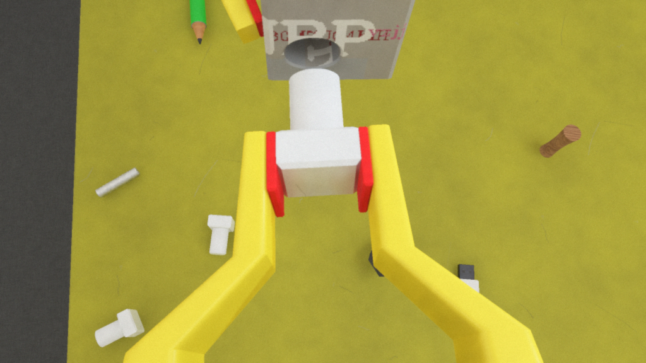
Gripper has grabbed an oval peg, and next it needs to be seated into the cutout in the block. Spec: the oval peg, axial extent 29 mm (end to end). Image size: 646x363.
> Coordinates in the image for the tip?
[314, 77]

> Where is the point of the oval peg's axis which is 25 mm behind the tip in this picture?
[319, 166]

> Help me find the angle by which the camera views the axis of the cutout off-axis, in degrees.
50°

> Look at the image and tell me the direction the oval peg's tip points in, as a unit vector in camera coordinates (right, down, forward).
[-0.05, -0.91, 0.41]

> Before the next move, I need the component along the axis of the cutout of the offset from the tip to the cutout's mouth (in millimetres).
5.9 mm

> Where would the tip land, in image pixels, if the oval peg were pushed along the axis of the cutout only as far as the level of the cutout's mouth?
[313, 59]

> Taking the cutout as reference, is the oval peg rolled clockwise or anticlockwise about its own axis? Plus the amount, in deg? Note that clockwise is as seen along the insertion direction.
Anticlockwise, 4°

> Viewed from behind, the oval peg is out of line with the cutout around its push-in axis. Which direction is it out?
Counterclockwise

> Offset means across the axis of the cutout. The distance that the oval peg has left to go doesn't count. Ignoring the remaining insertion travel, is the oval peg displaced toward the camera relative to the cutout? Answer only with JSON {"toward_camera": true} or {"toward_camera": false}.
{"toward_camera": false}

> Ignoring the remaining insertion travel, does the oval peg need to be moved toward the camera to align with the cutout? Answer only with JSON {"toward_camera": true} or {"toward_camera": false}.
{"toward_camera": true}
